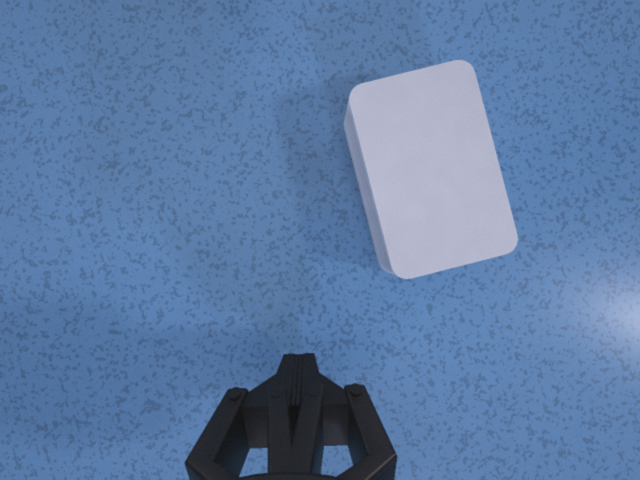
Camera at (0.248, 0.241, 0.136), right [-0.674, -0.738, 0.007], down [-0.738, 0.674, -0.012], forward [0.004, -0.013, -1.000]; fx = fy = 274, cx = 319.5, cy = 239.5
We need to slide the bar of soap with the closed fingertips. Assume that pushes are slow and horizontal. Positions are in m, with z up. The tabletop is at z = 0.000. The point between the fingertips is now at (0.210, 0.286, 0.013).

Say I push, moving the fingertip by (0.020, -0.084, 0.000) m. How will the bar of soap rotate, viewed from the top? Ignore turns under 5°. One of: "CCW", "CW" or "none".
CCW

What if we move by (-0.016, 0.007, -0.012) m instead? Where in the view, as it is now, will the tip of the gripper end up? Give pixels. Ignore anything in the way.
(314, 395)
